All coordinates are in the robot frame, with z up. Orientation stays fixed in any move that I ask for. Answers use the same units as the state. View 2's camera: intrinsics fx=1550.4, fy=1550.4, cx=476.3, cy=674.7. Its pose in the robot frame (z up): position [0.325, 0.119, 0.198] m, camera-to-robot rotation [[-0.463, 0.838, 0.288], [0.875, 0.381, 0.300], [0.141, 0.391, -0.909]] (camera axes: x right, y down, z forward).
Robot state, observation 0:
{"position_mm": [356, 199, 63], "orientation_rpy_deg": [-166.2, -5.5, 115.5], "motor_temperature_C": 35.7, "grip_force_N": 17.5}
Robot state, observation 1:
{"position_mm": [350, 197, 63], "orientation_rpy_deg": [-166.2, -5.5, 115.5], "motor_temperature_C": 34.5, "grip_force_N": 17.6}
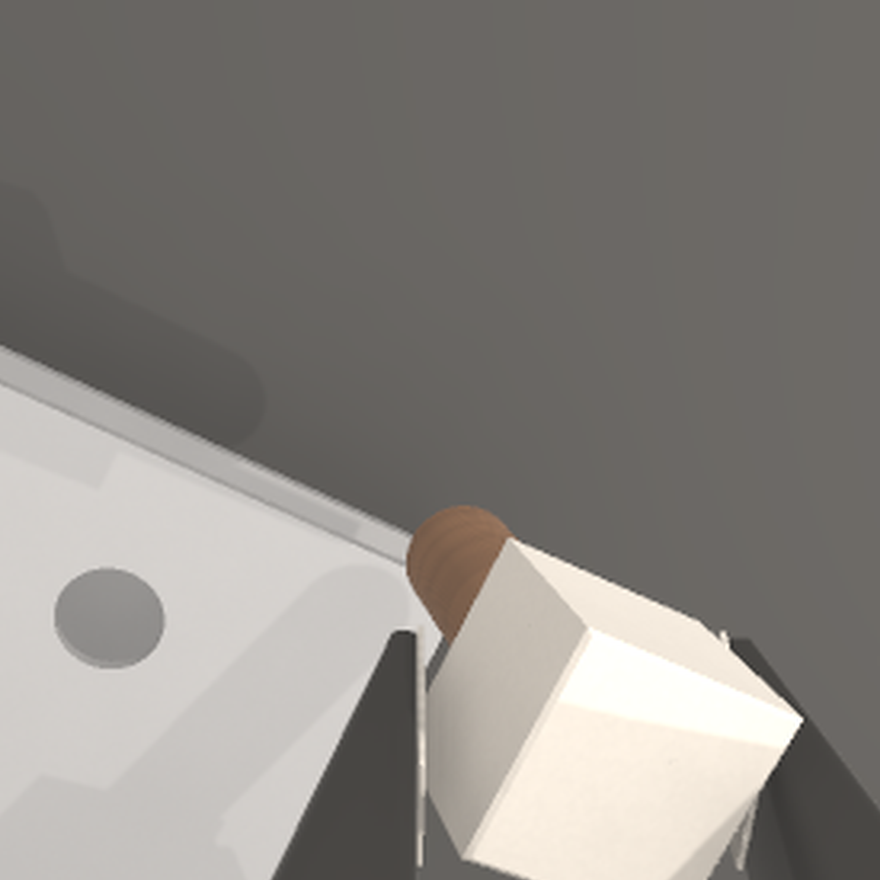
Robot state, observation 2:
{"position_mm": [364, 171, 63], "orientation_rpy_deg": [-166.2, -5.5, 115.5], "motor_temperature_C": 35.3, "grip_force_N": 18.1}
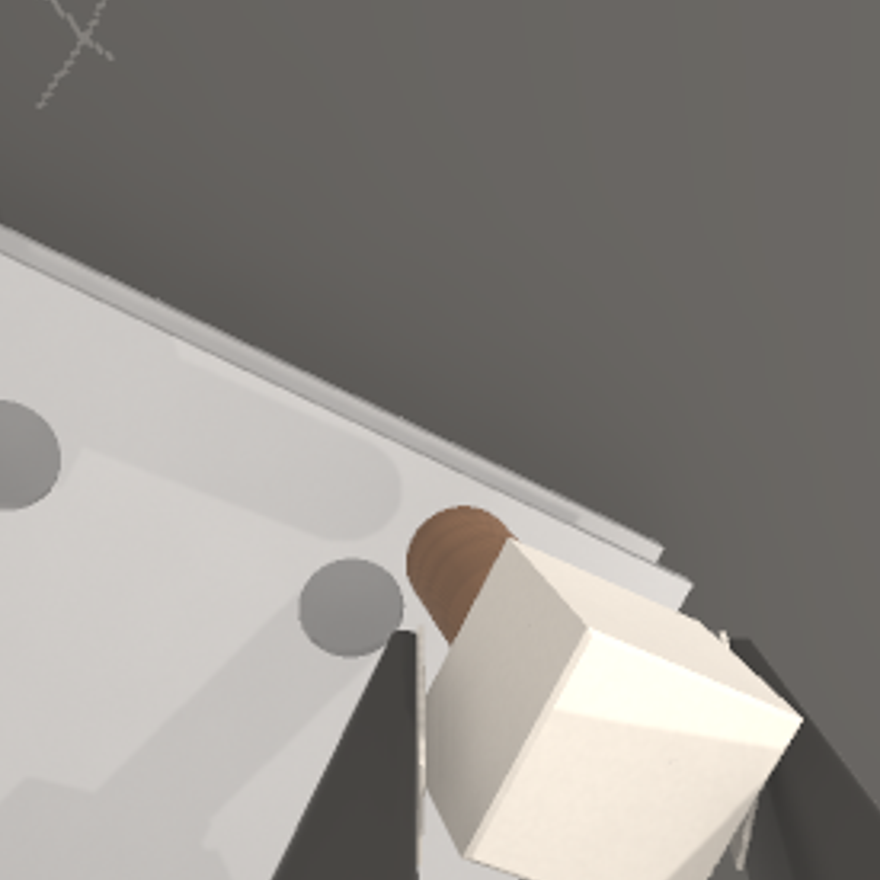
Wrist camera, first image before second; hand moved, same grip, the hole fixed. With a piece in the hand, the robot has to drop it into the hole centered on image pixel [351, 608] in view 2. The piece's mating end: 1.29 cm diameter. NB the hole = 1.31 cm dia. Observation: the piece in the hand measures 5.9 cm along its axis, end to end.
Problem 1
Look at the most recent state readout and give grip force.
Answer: 18.1 N

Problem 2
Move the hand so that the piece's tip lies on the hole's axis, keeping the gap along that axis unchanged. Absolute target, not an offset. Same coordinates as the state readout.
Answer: [378, 165, 63]

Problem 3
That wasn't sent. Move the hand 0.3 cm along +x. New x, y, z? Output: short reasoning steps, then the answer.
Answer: Now at [364, 171, 63]
Move by [3, 0, 0]
x: 364 + 3 = 367
y: 171 + 0 = 171
z: 63 + 0 = 63
Answer: [367, 171, 63]
